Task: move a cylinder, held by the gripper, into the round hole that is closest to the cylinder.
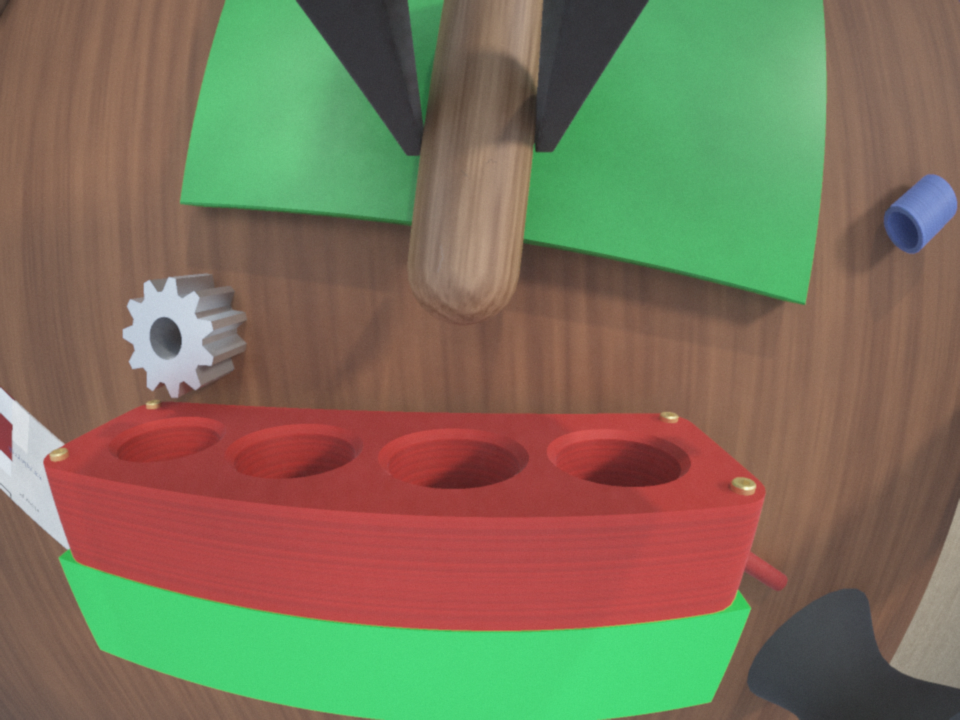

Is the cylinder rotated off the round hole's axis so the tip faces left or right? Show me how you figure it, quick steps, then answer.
Tip at [457, 323]
50 mm back along its center line: [485, 82]
If it were straight, that would be at [460, 78]
The difference has a component of 25.1 px right
At about 4.98 px/mm, that's 25.1 / 4.98 = 5.0 mm
Its rear end leans asin(5.0 / 50) = 6° that way, so its tip points left
So: left
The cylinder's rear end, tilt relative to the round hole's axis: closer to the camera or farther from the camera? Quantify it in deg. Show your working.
If it were straight, the cylinder would be seen about 82° from end-on
It's seen about 84° from end-on
Its rear end leans 84 - 82 = 2° farther from the camera, so its tip points closer to the camera
So: 2 deg farther
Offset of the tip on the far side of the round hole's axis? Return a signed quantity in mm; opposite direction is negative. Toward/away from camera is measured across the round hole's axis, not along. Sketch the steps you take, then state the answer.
Tip at [457, 323], round hole at [453, 454]
Gap along the axis ≈ 24.9 mm
Pushed straight in, it lands at [457, 441]
Its miss has a component of 13.0 px farther from the camera
Scale that way ≈ 1.87 px/mm
Offset = 13.0 / 1.87 = 7.0 mm
So: 7.0
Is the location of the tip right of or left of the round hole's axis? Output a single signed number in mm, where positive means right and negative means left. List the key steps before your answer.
Tip at [457, 323], round hole at [453, 454]
Gap along the axis ≈ 24.9 mm
Pushed straight in, it lands at [457, 441]
Its miss has a component of 4.0 px right
Scale that way ≈ 4.9 px/mm
Offset = 4.0 / 4.9 = 0.8 mm
So: 0.8
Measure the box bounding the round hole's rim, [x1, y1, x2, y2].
[386, 431, 519, 484]
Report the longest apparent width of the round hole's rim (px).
133
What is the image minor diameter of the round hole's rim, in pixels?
53
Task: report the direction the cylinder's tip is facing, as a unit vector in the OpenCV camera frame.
[-0.11, 0.98, 0.18]
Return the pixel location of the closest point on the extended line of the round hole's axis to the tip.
[453, 329]
